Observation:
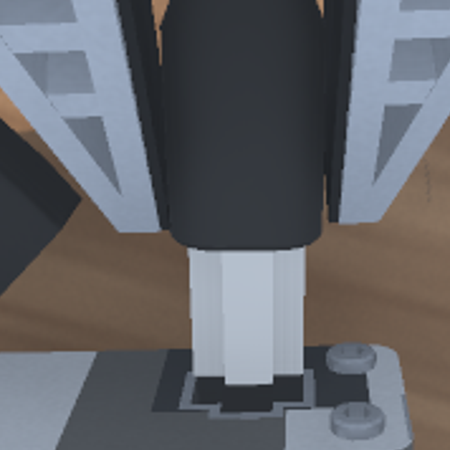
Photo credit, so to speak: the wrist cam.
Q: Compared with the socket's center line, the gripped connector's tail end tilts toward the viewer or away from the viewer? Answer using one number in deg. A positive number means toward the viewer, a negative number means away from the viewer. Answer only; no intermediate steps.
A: 1.1
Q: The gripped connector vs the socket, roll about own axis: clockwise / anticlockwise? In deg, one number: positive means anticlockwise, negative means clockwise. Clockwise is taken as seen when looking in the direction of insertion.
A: 3.6
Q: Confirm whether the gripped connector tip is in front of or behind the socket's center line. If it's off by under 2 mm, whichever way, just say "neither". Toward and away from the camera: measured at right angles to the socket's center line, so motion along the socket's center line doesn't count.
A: neither
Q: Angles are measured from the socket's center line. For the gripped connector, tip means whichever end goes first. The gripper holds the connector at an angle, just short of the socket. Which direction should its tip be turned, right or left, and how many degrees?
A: Right, 2.2 degrees
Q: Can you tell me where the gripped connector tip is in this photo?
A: (248, 363)
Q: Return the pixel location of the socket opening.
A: (248, 388)
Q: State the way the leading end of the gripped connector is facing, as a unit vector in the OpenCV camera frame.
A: [-0.01, 0.88, 0.47]
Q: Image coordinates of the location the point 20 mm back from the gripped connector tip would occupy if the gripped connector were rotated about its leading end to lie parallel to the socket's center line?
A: (238, 182)
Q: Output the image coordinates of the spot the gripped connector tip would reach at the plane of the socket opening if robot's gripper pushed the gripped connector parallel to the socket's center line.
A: (249, 386)
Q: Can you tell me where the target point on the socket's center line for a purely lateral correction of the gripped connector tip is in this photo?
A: (247, 366)
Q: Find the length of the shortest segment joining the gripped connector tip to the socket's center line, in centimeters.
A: 0.07
